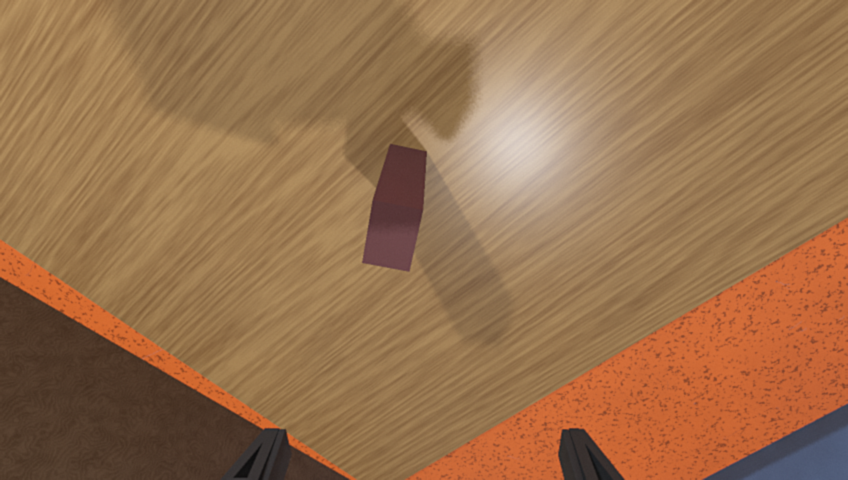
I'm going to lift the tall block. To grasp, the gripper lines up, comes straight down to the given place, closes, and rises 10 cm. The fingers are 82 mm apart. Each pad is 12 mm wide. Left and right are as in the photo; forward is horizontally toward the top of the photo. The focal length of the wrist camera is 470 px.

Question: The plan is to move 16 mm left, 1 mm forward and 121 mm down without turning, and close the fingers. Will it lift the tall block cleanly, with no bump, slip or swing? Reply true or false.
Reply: false
